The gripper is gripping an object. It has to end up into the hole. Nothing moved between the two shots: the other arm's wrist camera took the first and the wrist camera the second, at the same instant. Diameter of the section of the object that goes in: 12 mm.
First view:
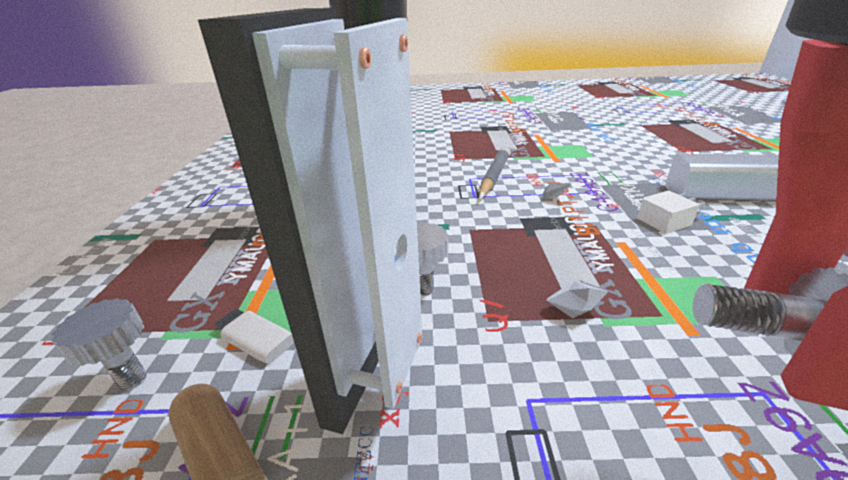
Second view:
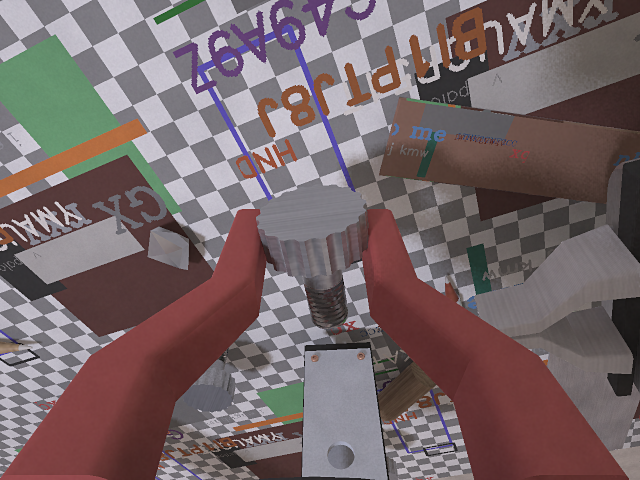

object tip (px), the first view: (702, 304)
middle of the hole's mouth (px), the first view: (401, 252)
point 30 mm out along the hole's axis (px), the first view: (492, 265)
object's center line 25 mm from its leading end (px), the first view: (806, 319)
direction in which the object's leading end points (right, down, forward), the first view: [-0.98, -0.13, 0.17]
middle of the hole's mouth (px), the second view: (340, 454)
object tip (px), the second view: (329, 316)
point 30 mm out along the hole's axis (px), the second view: (337, 419)
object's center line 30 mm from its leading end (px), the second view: (315, 237)
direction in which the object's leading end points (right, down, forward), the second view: [0.15, 0.81, 0.57]
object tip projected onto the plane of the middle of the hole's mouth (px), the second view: (340, 449)
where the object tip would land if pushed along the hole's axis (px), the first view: (401, 258)
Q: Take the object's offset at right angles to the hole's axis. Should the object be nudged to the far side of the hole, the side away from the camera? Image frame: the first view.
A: No
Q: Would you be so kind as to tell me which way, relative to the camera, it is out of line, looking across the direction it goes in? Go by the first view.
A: Away from the camera
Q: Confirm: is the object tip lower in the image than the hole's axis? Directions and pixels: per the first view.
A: yes
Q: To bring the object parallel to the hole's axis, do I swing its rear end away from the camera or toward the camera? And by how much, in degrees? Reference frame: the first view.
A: toward, 5 degrees
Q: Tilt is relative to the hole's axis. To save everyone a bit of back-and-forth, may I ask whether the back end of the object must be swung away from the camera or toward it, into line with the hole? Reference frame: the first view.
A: Toward
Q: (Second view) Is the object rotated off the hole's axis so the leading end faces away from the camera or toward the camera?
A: toward
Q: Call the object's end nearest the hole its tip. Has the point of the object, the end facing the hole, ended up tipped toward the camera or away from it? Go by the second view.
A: Toward the camera
